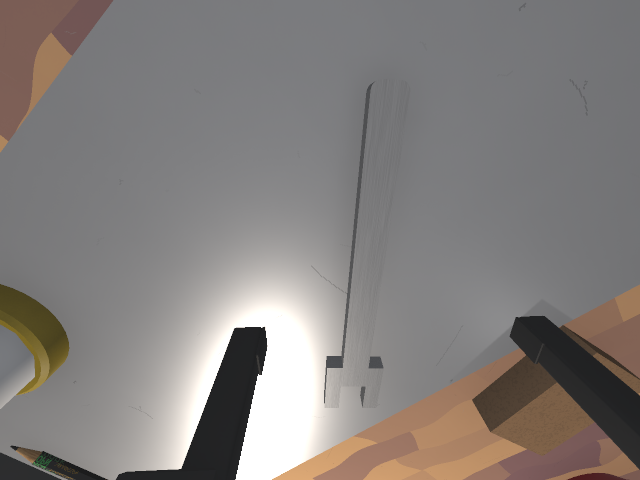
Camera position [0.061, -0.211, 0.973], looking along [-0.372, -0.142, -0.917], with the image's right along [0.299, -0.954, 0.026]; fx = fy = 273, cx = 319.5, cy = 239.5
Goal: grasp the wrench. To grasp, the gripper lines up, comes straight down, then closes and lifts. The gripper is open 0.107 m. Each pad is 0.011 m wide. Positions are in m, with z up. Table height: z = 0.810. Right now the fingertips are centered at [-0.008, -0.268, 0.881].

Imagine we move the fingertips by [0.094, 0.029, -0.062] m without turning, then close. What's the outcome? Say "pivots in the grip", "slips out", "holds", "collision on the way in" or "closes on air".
pivots in the grip

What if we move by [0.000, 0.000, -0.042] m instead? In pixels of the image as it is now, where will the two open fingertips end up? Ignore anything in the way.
[277, 283] and [462, 276]

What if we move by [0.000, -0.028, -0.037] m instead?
[324, 299] and [509, 292]

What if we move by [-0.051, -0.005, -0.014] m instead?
[257, 389] and [450, 381]

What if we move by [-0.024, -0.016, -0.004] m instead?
[288, 374] and [507, 365]
